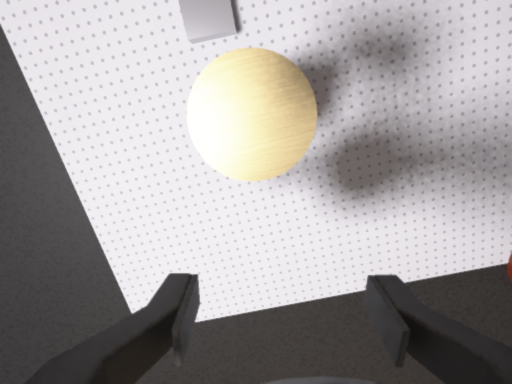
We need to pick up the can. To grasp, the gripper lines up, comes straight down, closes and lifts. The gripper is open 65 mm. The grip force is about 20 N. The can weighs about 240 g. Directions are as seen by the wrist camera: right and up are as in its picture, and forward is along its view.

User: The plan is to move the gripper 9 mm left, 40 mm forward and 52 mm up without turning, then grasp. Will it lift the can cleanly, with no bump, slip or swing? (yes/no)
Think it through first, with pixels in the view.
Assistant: Open fingertips: [198, 166] and [319, 166]
Their height above the table: 105 mm
Way in: clear.
The fingers overlap it by 29 mm from their tips.
They meet a corner or a slope.
That's too steep for friction to hold.
Answer: no
